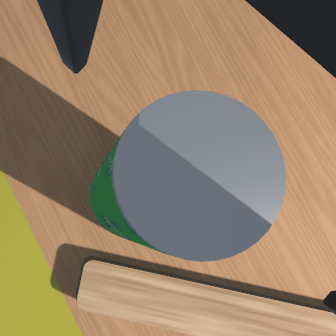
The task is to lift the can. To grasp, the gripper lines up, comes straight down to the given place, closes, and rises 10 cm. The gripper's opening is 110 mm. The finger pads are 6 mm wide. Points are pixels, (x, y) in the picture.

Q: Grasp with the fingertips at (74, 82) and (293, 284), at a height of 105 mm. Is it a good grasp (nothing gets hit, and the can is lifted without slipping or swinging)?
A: Yes
